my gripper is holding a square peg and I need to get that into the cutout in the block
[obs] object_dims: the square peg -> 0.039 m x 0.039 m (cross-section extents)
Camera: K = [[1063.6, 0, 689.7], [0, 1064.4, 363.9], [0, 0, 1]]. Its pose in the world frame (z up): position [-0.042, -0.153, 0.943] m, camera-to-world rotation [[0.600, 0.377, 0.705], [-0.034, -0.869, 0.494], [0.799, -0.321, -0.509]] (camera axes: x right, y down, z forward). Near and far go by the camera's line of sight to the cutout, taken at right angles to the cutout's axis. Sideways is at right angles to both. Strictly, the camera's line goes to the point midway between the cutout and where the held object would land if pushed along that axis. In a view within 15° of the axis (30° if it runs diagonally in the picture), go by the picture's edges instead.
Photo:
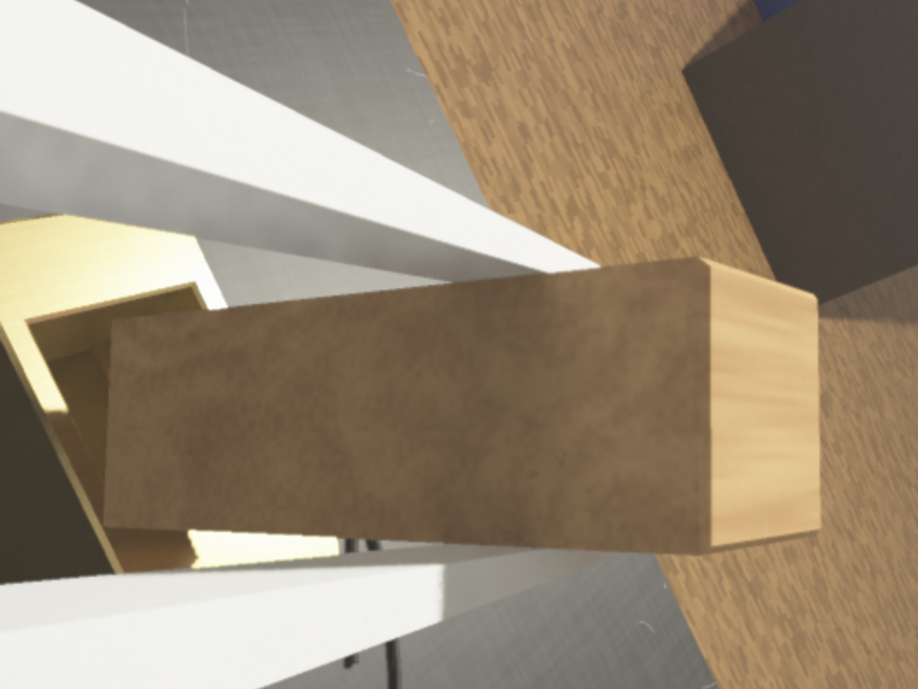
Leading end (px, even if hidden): (196, 424)
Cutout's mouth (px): (157, 384)
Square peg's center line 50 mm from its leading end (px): (373, 420)
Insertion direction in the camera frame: [-0.80, 0.32, 0.51]
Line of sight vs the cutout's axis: 35°
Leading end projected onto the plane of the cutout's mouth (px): (148, 449)
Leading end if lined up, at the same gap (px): (204, 357)
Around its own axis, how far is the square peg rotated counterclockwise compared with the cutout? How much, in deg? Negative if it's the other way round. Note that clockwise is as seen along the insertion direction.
-19
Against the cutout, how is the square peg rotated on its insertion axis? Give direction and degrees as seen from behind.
Clockwise 19°
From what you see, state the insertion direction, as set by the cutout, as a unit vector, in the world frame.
[0.00, 0.00, -1.00]
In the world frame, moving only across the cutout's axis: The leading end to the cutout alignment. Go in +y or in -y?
+y
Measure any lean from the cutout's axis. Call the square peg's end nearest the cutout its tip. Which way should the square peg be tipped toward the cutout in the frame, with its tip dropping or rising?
dropping
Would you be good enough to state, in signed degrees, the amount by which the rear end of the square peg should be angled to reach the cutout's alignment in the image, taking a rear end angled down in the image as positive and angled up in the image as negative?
-16°
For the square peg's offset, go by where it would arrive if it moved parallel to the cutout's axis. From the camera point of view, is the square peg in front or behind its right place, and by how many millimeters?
In front, 10.5 mm
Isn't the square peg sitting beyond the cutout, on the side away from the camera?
No
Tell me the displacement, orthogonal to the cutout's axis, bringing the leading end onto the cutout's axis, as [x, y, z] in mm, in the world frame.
[-1.3, 15.3, 0.0]
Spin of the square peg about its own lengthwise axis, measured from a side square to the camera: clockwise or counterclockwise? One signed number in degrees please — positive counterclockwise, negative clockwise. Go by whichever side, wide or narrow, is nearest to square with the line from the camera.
-3
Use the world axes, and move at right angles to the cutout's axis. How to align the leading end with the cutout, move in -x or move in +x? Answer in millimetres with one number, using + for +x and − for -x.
-1.3
